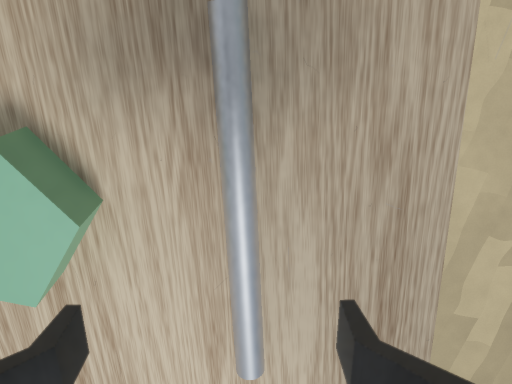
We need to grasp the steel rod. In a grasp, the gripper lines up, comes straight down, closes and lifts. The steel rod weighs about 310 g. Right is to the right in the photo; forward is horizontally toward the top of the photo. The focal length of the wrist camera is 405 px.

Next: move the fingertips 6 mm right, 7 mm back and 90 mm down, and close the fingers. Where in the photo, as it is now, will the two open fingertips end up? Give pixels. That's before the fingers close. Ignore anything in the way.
(167, 217) and (309, 215)

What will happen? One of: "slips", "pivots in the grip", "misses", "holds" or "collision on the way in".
holds

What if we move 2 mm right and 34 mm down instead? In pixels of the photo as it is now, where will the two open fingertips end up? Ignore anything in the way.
(124, 265) and (321, 262)

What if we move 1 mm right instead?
(87, 329) and (339, 324)

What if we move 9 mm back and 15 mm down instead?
(106, 321) and (325, 317)
